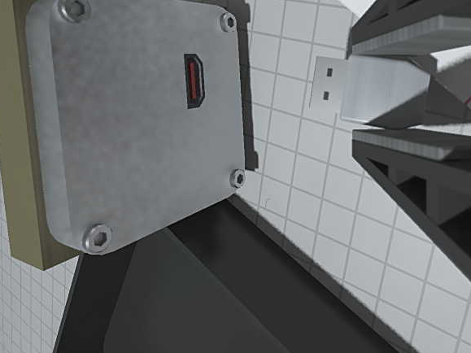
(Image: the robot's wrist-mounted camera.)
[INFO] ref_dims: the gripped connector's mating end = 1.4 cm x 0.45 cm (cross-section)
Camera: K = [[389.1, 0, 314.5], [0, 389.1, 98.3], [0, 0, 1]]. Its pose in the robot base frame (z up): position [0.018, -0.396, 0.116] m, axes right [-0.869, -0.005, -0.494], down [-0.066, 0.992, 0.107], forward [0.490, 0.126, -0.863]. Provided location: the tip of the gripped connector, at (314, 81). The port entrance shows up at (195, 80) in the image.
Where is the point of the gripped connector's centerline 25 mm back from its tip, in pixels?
(408, 96)
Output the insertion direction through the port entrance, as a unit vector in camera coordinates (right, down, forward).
[-0.87, -0.02, 0.50]
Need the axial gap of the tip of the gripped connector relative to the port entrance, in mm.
41.3 mm
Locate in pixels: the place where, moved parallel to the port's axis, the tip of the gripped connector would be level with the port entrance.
(204, 82)
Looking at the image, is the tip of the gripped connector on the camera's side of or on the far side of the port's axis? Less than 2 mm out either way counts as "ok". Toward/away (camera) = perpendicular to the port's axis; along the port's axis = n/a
Far side
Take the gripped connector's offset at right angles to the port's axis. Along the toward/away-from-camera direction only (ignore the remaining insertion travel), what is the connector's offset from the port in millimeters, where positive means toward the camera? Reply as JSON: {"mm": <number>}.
{"mm": -3.8}
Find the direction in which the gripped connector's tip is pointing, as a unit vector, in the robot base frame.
[0.97, -0.12, 0.21]
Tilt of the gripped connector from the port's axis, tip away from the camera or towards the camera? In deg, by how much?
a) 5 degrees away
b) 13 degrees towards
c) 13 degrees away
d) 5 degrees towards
b
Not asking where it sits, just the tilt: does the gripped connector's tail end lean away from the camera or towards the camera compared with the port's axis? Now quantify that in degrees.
Away, 13 degrees
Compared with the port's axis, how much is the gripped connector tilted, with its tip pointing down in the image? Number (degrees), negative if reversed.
-9
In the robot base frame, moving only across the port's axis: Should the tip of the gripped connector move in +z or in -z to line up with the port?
+z
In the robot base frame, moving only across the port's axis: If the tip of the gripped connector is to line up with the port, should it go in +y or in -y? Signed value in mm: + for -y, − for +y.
0.8
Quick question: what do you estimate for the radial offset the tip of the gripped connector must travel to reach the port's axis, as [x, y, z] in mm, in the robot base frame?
[0.0, -0.8, 3.8]
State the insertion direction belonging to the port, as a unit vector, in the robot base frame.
[1.00, 0.05, 0.00]
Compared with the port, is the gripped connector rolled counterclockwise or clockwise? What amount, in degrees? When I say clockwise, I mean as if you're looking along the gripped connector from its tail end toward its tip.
Clockwise, 6 degrees
